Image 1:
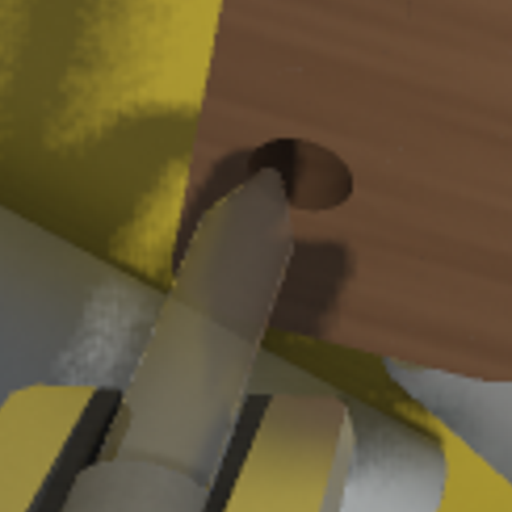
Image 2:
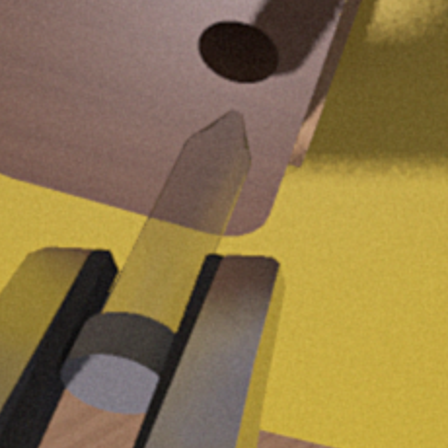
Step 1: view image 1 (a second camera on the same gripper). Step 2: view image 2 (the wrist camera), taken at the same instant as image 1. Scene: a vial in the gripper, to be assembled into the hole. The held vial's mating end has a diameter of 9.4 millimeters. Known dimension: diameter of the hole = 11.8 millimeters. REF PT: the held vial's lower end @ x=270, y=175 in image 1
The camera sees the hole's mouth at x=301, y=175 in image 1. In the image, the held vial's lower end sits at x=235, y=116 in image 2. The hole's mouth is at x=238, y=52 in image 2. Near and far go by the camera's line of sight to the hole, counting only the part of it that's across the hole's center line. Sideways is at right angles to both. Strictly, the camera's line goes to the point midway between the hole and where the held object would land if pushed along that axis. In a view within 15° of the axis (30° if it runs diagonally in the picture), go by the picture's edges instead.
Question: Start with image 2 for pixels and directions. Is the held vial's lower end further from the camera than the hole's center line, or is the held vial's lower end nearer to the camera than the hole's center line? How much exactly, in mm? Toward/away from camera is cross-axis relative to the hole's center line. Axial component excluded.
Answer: Further, 5.7 mm

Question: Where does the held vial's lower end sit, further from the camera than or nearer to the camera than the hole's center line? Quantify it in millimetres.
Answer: Further, 5.7 mm
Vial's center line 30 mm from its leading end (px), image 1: x=178, y=412
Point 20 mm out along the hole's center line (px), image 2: x=194, y=145
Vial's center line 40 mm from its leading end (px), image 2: x=129, y=352
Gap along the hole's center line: 6.5 mm
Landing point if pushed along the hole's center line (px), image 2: x=247, y=87
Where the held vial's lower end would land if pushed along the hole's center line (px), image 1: x=286, y=133

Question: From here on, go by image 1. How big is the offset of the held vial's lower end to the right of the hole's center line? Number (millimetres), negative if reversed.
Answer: -3.0

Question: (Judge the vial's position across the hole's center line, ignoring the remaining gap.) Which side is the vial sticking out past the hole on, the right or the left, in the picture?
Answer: left
